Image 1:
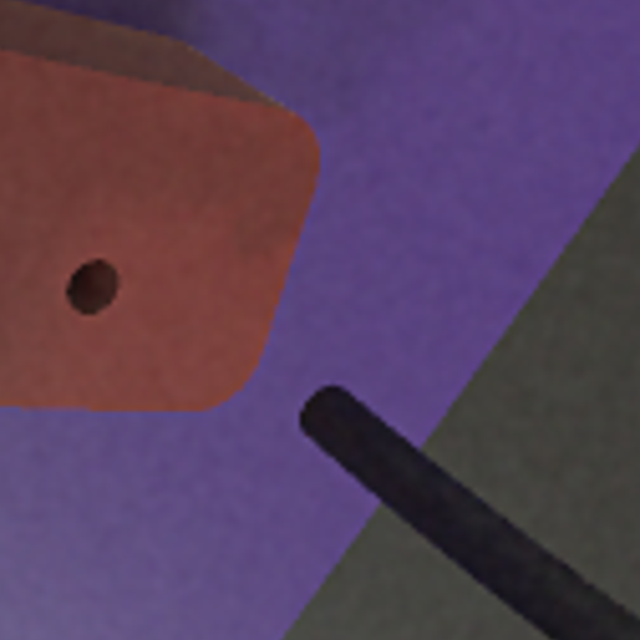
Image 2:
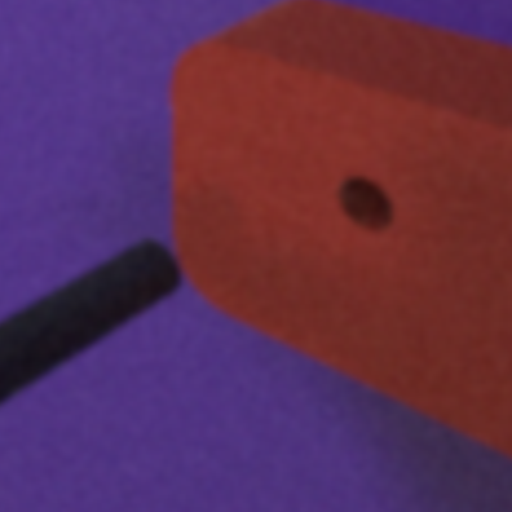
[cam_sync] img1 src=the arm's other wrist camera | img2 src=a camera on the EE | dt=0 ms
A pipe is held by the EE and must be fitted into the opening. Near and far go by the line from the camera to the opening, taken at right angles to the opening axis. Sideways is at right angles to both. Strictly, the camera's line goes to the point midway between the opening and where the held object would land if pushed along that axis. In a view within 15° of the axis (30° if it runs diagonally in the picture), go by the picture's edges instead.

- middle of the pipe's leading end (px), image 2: [156, 266]
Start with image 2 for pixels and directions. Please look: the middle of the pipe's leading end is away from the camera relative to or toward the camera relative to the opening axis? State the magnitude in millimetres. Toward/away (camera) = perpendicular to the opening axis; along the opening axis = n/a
8.7 mm away
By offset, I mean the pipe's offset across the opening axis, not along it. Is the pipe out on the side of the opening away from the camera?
Yes
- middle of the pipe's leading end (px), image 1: [324, 411]
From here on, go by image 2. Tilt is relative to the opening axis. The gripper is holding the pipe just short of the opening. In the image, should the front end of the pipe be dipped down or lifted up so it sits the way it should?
up
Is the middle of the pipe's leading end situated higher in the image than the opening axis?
yes
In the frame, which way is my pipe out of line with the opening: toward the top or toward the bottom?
top
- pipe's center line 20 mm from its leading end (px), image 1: [438, 506]
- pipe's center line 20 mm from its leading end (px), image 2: [62, 323]
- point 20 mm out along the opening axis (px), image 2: [295, 258]
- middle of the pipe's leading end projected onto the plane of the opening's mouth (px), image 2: [282, 179]
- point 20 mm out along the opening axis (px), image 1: [175, 364]
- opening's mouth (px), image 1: [93, 287]
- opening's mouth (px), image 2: [365, 203]
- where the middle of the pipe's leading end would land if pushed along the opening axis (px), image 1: [173, 286]
